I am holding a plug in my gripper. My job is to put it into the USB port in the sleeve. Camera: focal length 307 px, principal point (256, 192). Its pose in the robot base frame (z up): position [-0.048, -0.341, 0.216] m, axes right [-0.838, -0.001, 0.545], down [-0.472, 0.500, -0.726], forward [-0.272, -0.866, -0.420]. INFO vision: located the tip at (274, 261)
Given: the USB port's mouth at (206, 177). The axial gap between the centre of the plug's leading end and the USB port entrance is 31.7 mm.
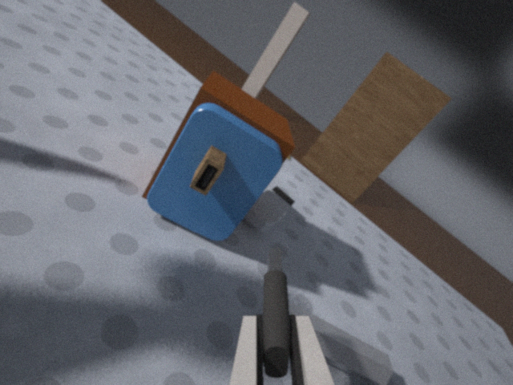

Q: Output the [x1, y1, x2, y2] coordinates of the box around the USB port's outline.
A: [194, 163, 219, 191]
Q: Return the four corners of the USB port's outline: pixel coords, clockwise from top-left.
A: (208, 163), (219, 169), (204, 191), (194, 186)
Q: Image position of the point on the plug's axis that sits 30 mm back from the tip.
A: (275, 338)
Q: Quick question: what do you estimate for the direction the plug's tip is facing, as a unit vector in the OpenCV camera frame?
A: [0.04, -0.48, 0.88]
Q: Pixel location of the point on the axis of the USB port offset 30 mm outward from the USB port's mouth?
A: (193, 220)
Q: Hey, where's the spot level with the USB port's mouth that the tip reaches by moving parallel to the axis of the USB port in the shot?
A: (270, 210)
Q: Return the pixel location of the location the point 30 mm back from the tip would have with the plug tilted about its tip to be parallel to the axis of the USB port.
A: (279, 340)
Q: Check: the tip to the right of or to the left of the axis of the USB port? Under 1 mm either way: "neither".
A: Right
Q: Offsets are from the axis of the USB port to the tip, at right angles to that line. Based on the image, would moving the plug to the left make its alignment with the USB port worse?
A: No
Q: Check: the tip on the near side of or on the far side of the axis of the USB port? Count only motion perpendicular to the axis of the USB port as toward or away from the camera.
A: Far side
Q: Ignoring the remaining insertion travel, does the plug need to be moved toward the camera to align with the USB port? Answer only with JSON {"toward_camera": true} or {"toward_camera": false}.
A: {"toward_camera": true}
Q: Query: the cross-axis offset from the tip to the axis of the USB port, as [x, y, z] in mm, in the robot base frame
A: [31.2, 0.0, -1.0]
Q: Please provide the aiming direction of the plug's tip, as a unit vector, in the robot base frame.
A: [-0.04, -1.00, 0.00]
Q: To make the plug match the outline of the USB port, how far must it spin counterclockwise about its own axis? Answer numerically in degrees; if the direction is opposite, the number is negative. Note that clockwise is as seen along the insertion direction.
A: -33.0
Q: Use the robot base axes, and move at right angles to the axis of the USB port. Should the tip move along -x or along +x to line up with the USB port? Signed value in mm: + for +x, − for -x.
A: 31
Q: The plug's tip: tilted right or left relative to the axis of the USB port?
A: Right
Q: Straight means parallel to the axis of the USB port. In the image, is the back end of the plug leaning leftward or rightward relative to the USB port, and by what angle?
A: Leftward, 2.1°
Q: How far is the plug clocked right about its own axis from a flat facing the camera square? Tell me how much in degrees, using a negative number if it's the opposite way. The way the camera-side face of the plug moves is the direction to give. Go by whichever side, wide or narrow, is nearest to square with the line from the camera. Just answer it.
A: 2.6
